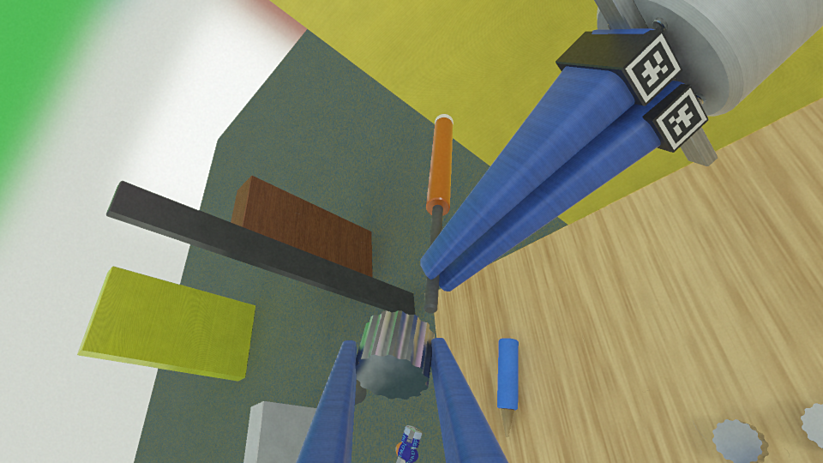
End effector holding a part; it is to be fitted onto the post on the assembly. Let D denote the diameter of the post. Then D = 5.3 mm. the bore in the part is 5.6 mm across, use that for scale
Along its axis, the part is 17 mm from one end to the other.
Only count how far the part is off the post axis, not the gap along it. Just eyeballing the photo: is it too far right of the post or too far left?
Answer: It's too far left.
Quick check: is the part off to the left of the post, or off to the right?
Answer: It's off to the left.
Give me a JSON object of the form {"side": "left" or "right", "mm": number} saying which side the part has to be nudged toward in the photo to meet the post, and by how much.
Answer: {"side": "right", "mm": 10.2}
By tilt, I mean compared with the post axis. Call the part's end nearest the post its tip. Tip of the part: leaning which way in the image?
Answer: Right
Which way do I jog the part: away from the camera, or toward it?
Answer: away
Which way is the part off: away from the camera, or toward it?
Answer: toward
